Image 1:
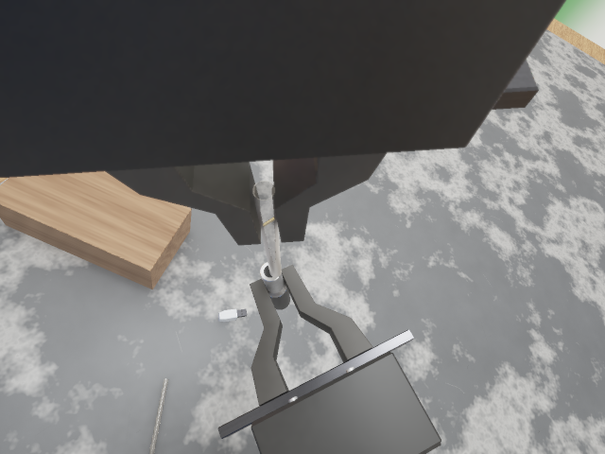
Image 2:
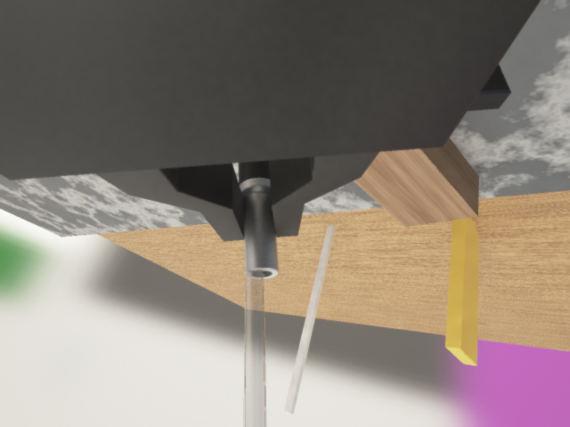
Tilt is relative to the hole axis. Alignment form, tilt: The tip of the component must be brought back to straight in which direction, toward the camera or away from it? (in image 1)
The tip must be brought back 3° toward the camera.
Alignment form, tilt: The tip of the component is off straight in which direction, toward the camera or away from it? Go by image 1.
The tip is off straight by 3° away from the camera.
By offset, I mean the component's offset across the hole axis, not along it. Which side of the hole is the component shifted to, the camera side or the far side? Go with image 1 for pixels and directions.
The camera side, 1.5 mm.
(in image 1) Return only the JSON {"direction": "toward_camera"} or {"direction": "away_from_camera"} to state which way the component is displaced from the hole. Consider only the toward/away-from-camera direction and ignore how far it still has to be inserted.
{"direction": "toward_camera"}
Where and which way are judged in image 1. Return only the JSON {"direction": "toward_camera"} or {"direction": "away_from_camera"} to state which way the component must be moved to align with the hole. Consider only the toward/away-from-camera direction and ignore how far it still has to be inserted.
{"direction": "away_from_camera"}
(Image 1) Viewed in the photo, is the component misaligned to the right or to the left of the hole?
Right
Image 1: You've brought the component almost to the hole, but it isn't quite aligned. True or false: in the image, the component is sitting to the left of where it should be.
False
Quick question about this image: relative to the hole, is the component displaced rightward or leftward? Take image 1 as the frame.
It's displaced rightward.
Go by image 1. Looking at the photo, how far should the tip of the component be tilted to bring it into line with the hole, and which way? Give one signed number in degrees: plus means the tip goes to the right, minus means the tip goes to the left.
2°
